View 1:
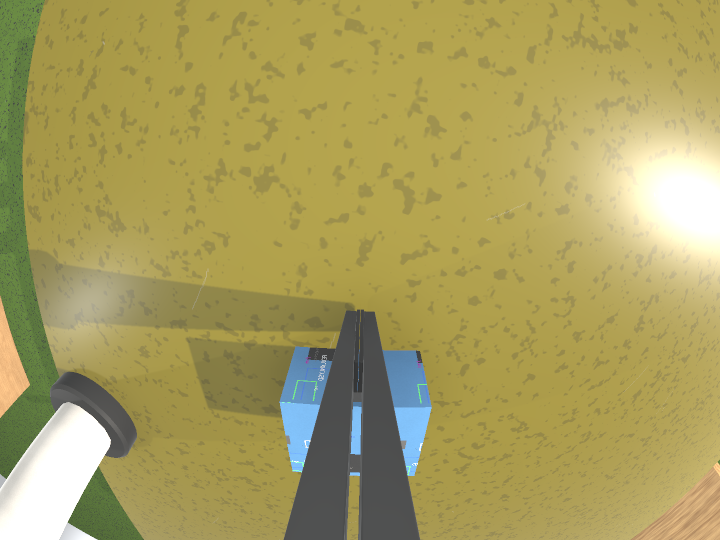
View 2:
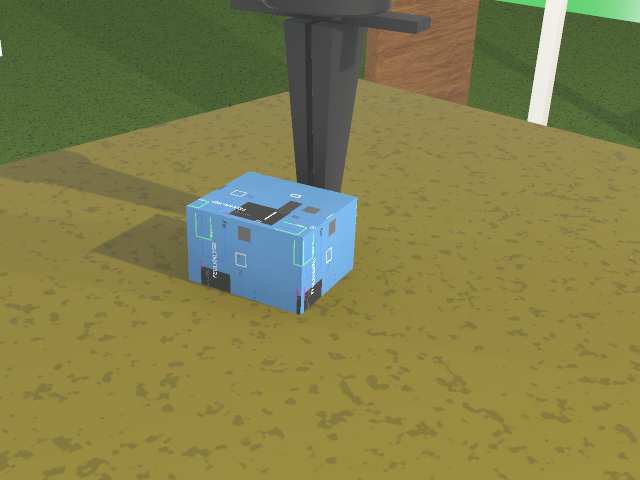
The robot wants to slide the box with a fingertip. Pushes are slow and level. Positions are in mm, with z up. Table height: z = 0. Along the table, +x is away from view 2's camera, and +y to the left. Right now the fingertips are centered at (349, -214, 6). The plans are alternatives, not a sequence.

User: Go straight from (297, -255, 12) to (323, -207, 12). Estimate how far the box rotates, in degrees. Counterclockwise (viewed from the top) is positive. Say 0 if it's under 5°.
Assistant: 21

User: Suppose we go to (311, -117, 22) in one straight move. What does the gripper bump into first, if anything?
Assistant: The box

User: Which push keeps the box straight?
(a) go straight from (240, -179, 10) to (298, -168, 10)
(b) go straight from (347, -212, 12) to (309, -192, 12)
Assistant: (b)

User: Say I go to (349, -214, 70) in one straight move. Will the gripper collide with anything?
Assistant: No.

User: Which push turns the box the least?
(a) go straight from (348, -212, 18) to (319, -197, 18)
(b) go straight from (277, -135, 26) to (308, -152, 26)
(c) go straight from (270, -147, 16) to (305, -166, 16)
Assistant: (a)

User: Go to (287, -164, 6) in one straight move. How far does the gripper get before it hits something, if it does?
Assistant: About 9 mm
